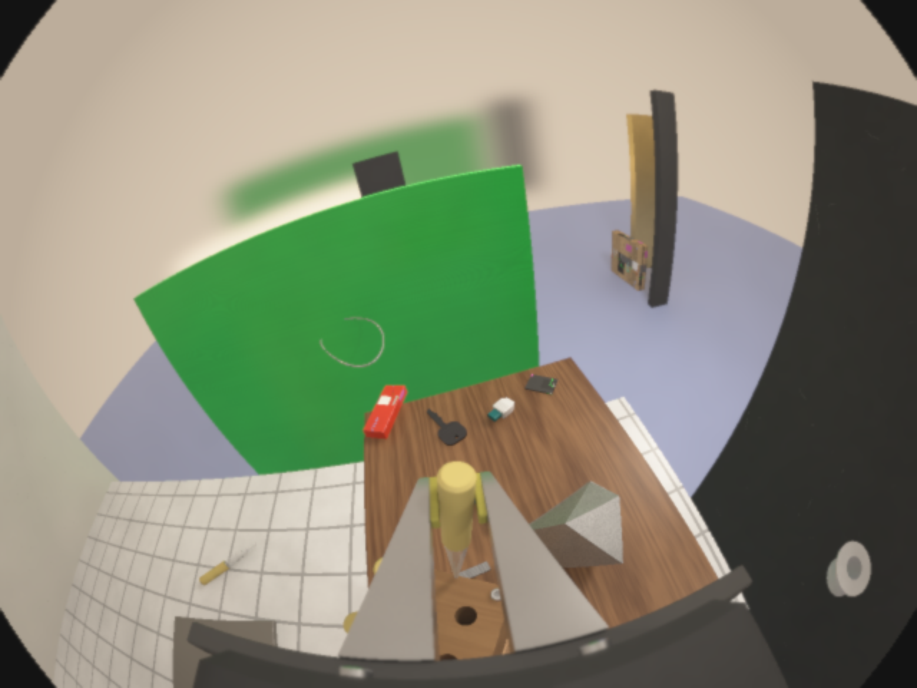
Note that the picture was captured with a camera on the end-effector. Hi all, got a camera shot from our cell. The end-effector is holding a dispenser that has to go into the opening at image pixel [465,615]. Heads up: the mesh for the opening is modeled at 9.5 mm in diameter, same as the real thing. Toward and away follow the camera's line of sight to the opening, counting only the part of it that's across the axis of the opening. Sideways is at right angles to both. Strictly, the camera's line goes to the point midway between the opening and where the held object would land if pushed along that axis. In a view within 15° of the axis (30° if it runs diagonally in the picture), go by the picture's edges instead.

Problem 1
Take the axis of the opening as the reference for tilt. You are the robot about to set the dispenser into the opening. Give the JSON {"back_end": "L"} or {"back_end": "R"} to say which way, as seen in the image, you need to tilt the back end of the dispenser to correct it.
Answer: {"back_end": "L"}
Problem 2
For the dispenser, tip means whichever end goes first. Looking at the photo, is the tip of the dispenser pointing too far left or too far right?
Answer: It's pointing too far left.
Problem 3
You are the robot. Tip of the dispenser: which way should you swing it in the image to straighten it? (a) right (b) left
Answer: a
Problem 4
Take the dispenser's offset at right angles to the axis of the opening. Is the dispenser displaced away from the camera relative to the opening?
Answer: Yes
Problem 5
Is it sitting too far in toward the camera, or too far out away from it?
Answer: Too far out away from it
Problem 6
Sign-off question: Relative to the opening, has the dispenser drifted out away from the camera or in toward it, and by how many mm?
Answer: Out away from the camera, 19.5 mm
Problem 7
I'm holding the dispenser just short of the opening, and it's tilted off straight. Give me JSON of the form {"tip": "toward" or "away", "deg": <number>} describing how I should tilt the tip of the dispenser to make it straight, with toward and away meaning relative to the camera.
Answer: {"tip": "toward", "deg": 7}
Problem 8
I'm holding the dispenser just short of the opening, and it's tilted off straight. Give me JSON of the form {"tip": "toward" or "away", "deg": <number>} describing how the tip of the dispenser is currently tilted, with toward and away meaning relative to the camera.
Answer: {"tip": "away", "deg": 7}
